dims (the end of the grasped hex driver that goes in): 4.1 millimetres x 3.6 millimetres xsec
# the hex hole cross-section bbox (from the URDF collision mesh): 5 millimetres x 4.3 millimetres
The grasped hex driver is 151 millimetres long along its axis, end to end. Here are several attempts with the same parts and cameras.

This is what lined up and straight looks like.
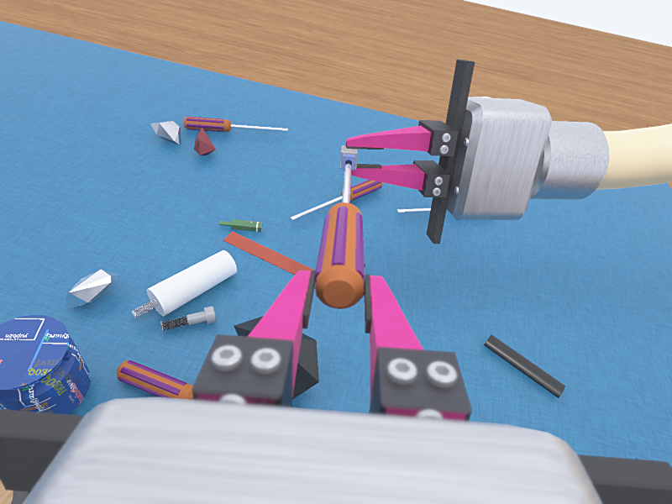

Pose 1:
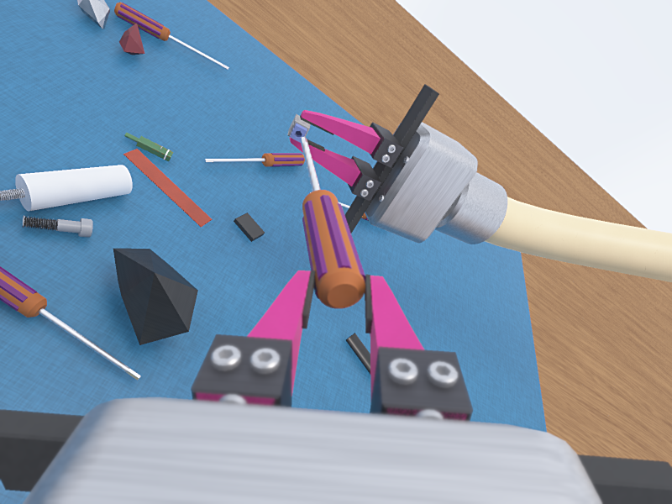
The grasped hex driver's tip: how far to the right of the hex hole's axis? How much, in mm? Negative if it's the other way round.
3.7
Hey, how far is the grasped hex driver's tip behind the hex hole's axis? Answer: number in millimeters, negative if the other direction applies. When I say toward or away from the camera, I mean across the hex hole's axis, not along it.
-2.5
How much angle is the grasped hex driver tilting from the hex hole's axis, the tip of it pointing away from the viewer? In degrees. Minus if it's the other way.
-3
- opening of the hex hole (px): x=298, y=134

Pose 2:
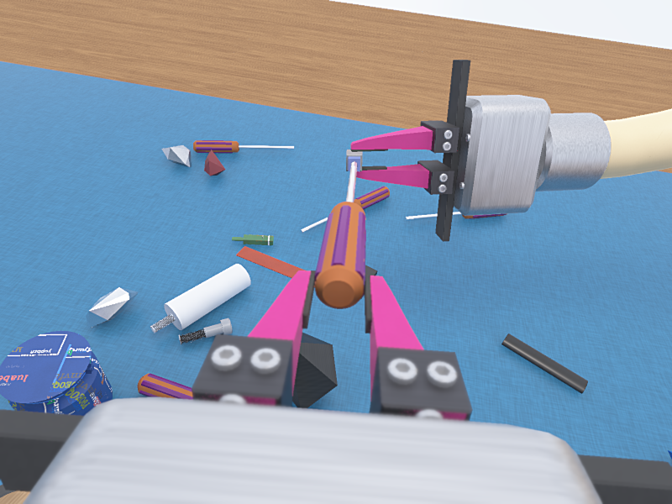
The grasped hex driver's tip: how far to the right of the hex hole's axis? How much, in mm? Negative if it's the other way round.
0.2
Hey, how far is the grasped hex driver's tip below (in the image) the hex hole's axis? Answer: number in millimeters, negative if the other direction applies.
-4.1
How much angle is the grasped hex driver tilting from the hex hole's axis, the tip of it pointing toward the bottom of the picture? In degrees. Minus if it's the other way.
-3
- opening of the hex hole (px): x=354, y=165
